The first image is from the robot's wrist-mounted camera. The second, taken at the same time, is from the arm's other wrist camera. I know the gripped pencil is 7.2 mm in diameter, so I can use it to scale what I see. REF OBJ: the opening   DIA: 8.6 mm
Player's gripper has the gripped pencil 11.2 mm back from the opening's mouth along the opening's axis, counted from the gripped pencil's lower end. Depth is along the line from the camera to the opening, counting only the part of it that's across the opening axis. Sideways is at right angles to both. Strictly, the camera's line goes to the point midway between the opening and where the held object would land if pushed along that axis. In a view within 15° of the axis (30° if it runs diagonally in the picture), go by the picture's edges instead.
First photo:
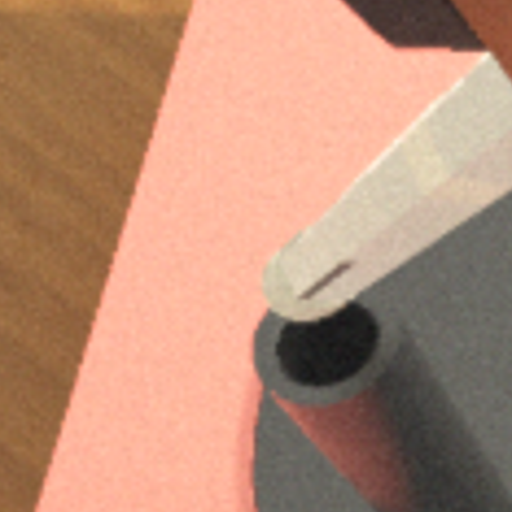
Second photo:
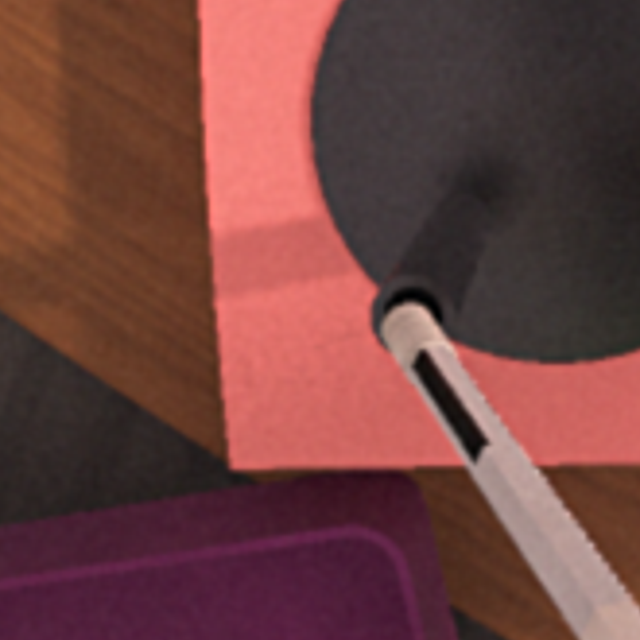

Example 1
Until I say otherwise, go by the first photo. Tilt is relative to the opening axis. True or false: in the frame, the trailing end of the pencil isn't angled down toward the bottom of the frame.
False

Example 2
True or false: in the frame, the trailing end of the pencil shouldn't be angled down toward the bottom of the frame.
True

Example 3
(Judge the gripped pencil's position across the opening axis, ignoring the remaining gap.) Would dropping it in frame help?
Yes

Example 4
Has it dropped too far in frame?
No

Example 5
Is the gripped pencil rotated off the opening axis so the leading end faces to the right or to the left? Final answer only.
left

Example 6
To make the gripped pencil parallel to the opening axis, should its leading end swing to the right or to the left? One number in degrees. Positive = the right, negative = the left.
23
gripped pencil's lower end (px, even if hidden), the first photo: [304, 281]
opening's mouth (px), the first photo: [326, 339]
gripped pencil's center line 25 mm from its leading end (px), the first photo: [347, 246]
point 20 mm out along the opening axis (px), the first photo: [268, 262]
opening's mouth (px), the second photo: [412, 317]
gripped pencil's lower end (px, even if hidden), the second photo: [404, 325]
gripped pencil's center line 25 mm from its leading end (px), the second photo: [460, 408]
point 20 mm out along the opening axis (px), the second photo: [394, 353]
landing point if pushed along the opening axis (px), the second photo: [414, 306]
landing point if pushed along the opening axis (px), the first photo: [334, 323]

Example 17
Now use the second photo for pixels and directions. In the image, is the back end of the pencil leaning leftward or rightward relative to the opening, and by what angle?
Rightward, 26°
